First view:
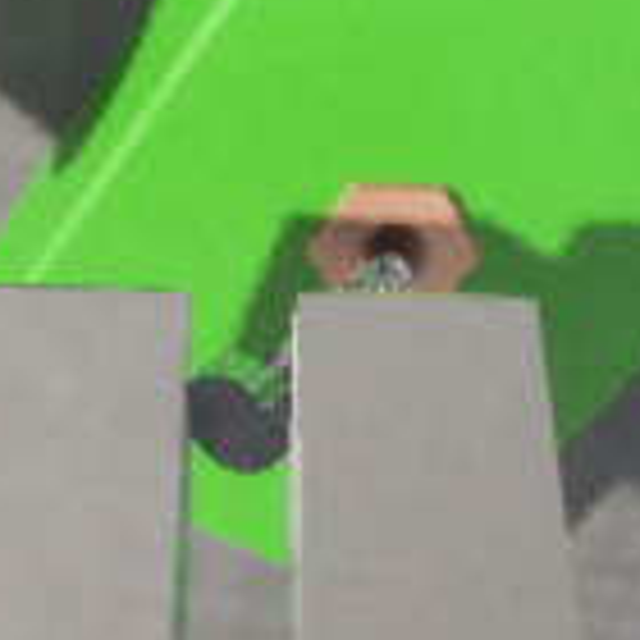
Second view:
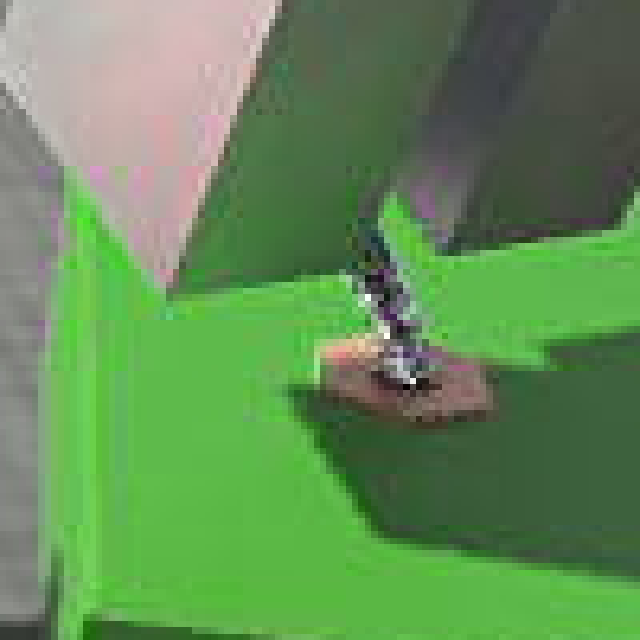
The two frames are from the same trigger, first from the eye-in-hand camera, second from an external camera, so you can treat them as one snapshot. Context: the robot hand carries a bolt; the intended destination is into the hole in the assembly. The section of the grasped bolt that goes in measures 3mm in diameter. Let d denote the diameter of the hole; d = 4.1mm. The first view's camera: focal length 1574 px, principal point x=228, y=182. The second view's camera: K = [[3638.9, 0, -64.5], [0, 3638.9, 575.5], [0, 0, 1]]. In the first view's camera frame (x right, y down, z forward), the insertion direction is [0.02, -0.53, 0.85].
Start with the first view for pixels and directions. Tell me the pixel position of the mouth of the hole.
x=392, y=254
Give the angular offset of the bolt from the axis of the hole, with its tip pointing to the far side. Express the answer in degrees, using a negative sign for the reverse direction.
+8
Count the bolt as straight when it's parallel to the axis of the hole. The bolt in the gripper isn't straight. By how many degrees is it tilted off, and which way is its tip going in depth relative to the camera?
8°, tip away from the camera
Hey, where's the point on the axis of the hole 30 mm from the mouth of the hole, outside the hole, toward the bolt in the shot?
x=431, y=570
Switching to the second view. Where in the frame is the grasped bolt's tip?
x=411, y=367
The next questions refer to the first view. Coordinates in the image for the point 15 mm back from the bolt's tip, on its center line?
x=278, y=377
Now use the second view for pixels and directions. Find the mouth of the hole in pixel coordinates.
x=403, y=373
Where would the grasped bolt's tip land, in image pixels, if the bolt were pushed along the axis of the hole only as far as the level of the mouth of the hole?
x=409, y=379
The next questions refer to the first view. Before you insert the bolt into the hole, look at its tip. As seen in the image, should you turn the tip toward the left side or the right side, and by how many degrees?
The left side, 31 degrees
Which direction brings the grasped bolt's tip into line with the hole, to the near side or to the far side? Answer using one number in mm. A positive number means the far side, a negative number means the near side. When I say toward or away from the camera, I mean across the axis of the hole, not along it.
-1
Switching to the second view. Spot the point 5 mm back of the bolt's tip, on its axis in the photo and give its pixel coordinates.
x=387, y=310
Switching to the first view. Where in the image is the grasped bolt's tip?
x=391, y=270
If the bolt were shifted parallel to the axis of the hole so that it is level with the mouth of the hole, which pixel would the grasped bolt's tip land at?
x=390, y=263
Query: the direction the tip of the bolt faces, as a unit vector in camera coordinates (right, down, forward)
[0.55, -0.41, 0.73]
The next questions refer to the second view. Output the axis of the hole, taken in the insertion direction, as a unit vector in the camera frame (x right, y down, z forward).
[-0.11, 0.86, 0.50]
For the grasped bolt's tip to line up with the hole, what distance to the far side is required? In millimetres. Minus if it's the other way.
+1
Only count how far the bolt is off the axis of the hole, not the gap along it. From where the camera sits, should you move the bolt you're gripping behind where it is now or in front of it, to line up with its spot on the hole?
Behind
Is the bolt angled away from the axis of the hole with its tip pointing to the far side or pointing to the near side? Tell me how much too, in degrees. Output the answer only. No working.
Far side, 21°
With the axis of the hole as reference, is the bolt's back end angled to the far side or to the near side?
Near side
